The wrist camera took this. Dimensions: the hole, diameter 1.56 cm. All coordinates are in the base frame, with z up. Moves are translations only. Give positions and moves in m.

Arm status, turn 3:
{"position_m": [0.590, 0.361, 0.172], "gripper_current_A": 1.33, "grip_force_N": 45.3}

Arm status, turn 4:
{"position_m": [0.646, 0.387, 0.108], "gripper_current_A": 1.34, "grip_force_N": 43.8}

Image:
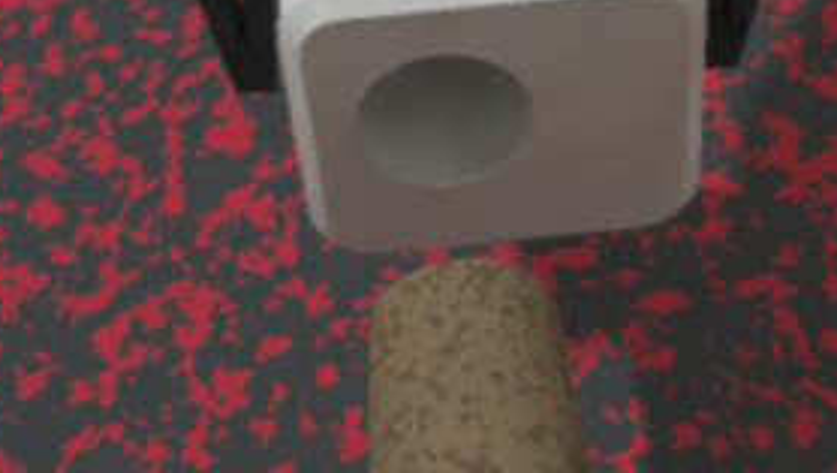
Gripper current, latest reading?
1.34 A
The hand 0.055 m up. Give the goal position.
[0.646, 0.387, 0.163]
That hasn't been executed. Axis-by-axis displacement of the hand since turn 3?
[0.056, 0.026, -0.064]
